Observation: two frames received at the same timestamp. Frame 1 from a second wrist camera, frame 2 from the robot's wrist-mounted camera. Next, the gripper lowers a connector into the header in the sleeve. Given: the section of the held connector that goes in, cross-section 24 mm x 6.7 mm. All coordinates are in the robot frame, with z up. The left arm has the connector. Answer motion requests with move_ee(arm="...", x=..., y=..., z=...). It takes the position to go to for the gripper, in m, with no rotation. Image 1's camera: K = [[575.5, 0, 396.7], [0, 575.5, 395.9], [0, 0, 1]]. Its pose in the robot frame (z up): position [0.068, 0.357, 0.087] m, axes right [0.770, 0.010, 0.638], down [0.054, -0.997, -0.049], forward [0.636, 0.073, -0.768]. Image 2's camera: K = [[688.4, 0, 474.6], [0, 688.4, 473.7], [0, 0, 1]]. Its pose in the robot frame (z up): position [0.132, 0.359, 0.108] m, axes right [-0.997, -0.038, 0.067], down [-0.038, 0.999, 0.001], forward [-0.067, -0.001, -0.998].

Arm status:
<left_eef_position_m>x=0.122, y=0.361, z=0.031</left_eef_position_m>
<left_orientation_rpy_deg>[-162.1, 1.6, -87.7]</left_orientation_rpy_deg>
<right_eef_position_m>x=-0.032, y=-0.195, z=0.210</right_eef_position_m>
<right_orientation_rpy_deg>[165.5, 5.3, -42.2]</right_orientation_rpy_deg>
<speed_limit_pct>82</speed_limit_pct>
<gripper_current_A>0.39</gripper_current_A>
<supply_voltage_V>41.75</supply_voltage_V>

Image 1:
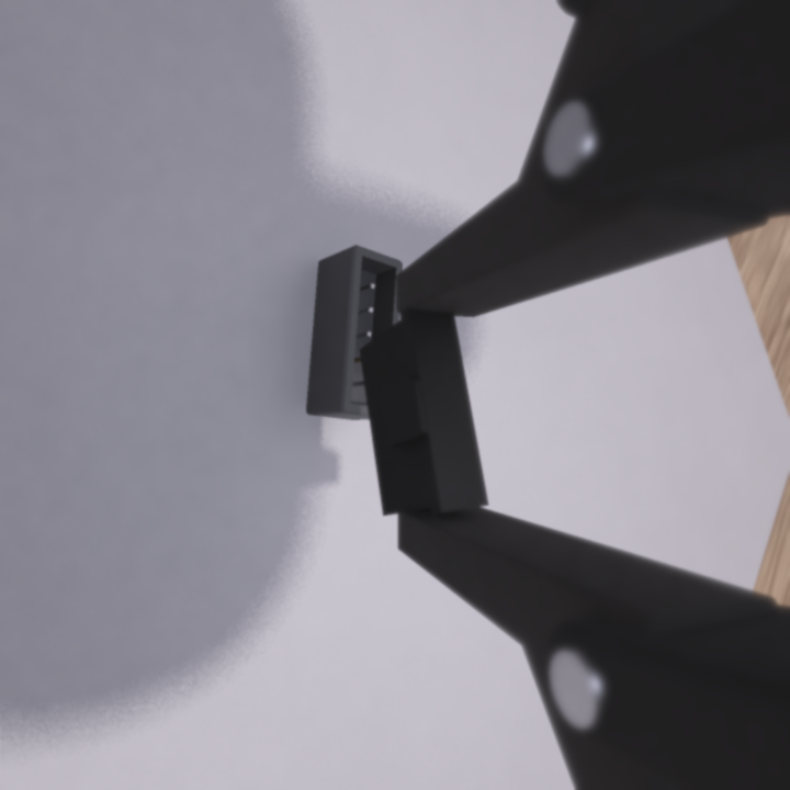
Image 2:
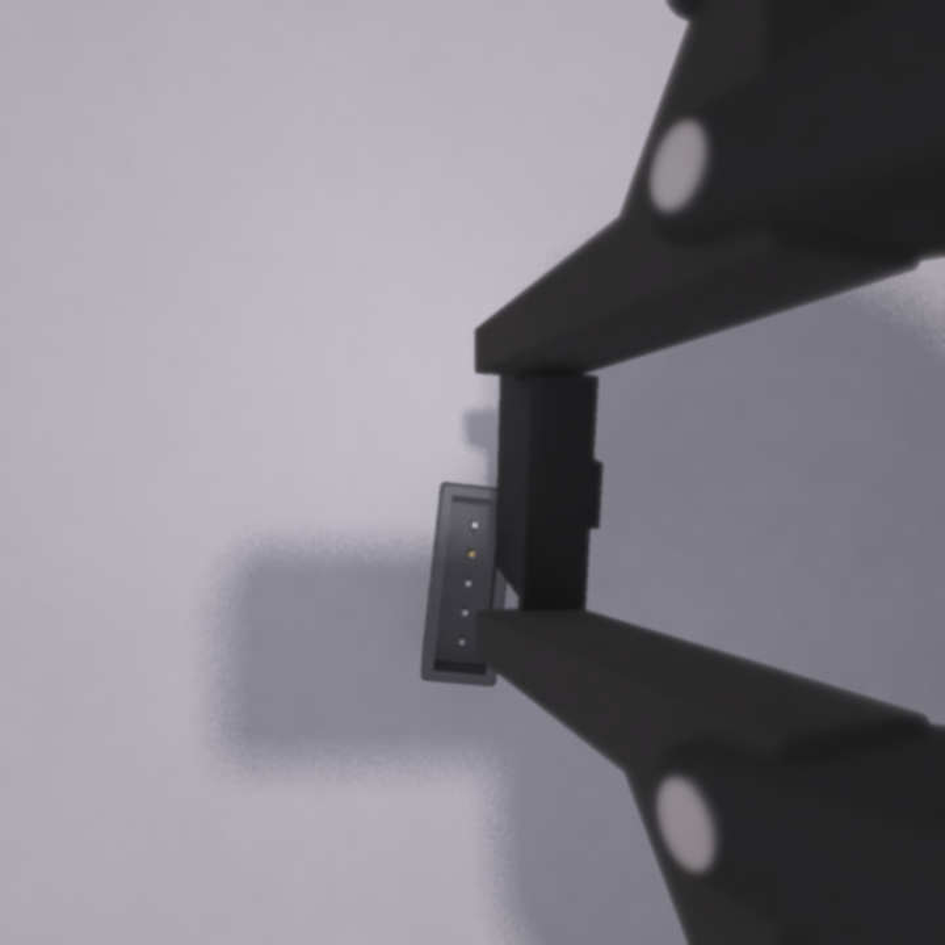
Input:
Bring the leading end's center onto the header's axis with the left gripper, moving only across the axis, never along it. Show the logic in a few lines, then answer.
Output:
Now at x=0.122, y=0.361, z=0.031
Move by x=0.005, y=0.016, z=0.000
x: 0.122 + 0.005 = 0.127
y: 0.361 + 0.016 = 0.377
z: 0.031 + 0.000 = 0.031
=> move_ee(arm="left", x=0.127, y=0.377, z=0.031)
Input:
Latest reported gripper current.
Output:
0.39 A
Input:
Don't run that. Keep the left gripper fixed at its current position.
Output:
move_ee(arm="left", x=0.122, y=0.361, z=0.031)
